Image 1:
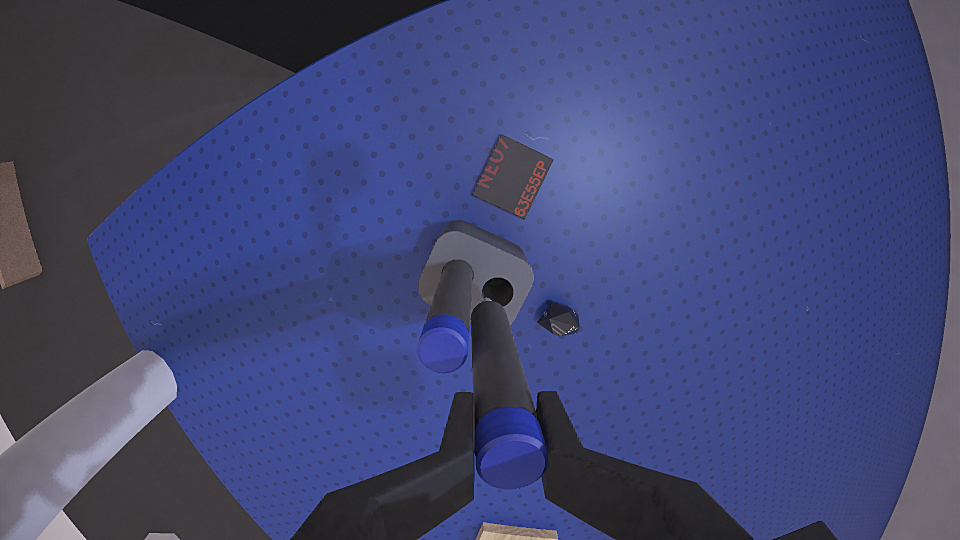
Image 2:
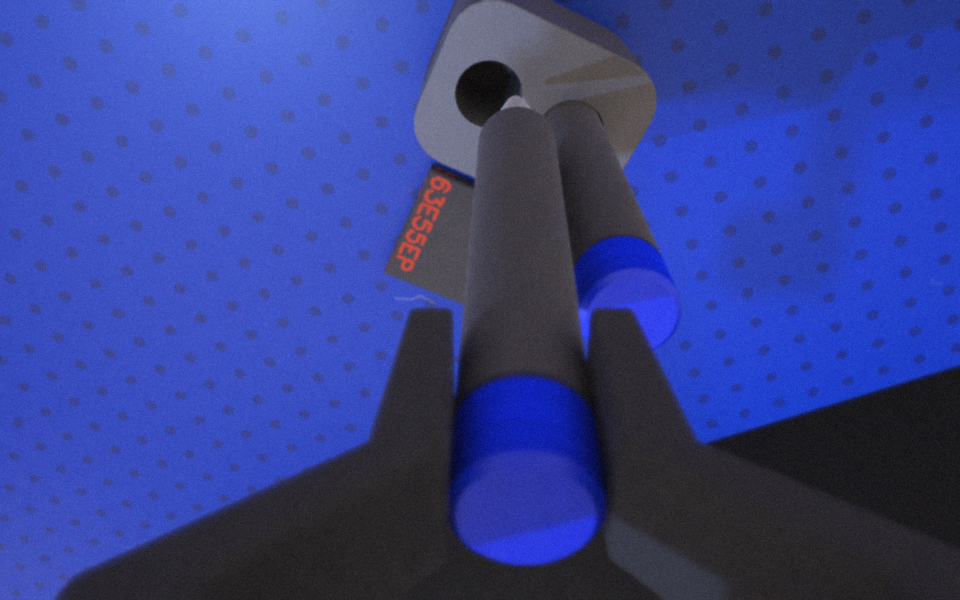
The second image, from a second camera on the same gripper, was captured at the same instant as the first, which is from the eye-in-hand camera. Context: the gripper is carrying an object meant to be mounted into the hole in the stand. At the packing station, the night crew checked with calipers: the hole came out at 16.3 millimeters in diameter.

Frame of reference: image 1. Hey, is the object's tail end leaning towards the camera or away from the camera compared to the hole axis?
towards

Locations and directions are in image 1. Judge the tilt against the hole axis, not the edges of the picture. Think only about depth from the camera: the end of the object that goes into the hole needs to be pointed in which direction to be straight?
Toward the camera

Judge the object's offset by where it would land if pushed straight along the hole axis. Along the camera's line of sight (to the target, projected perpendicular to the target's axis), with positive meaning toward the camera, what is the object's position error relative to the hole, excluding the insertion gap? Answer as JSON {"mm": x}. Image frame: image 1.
{"mm": -0.6}

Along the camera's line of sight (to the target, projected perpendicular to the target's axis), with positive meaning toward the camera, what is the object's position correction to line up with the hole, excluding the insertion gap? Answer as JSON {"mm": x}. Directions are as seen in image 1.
{"mm": 0.6}

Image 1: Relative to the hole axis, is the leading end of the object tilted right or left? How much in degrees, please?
2 deg left

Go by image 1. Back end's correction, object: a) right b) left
b

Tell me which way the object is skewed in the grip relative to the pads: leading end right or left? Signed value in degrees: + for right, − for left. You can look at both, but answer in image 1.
-2
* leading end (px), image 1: (485, 297)
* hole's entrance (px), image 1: (497, 292)
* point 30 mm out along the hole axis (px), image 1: (500, 313)
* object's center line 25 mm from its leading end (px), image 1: (488, 313)
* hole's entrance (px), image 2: (488, 94)
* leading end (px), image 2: (515, 94)
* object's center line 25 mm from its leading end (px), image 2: (516, 132)
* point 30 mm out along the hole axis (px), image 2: (490, 133)
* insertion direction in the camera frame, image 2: [0.00, -0.50, 0.87]
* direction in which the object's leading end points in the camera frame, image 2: [0.03, -0.54, 0.84]
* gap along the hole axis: 4.6 mm
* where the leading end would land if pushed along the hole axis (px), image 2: (514, 89)
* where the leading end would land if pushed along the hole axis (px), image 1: (485, 294)

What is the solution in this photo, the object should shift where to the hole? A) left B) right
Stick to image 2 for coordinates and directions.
A

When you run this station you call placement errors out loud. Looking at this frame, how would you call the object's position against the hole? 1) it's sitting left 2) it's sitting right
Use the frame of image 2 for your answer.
2

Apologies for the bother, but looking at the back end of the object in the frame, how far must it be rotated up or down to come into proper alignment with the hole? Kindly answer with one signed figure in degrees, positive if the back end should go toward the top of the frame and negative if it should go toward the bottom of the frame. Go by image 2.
+3°

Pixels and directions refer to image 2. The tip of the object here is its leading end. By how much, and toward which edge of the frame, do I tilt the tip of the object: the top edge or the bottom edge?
3° toward the bottom edge
